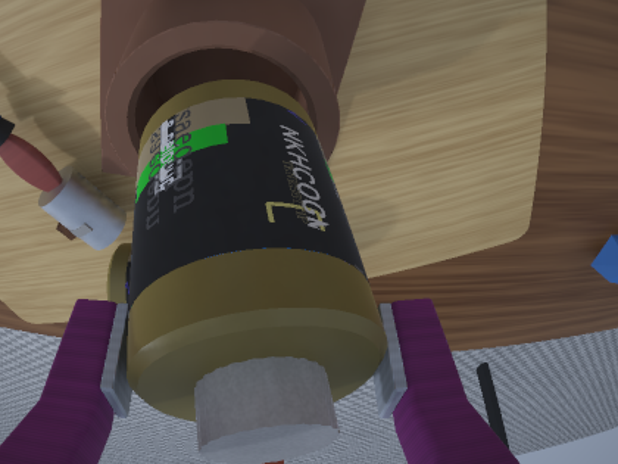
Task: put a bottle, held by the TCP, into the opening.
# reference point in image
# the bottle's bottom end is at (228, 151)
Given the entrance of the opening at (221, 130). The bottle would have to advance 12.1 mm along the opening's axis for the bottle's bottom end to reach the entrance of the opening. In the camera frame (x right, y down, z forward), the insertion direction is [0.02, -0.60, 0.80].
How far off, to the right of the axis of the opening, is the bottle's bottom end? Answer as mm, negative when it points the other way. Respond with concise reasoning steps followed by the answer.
Leading end at (228, 151), opening at (221, 130)
Gap along the axis ≈ 12.1 mm
Pushed straight in, it lands at (229, 124)
Its miss has a component of 8.2 px right
Scale that way ≈ 3.43 px/mm
Offset = 8.2 / 3.43 = 2.4 mm
So: 2.4
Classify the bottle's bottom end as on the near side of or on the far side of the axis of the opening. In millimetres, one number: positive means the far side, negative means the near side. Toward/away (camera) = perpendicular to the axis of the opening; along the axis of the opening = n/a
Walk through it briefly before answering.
Leading end at (228, 151), opening at (221, 130)
Gap along the axis ≈ 12.1 mm
Pushed straight in, it lands at (229, 124)
Its miss has a component of 6.4 px to the near side
Scale that way ≈ 2.73 px/mm
Offset = 6.4 / 2.73 = 2.3 mm
So: -2.3
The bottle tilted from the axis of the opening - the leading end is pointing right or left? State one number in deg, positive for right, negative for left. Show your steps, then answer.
Leading end at (228, 151)
50 mm back along its center line: (250, 310)
If it were straight, that would be at (218, 312)
The difference has a component of 31.2 px right
At about 5.03 px/mm, that's 31.2 / 5.03 = 6.2 mm
Its rear end leans asin(6.2 / 50) = 7° that way, so its leading end points left
So: -7
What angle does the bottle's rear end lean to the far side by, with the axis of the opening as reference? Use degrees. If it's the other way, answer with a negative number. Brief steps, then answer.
Leading end at (228, 151)
50 mm back along its center line: (250, 310)
If it were straight, that would be at (218, 312)
The difference has a component of 1.9 px to the near side
At about 2.56 px/mm, that's 1.9 / 2.56 = 0.7 mm
Its rear end leans asin(0.7 / 50) = 1° that way, so its leading end points to the far side
So: -1
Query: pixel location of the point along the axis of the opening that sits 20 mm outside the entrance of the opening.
(217, 176)
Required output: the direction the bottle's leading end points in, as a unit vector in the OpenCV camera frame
[-0.10, -0.60, 0.80]
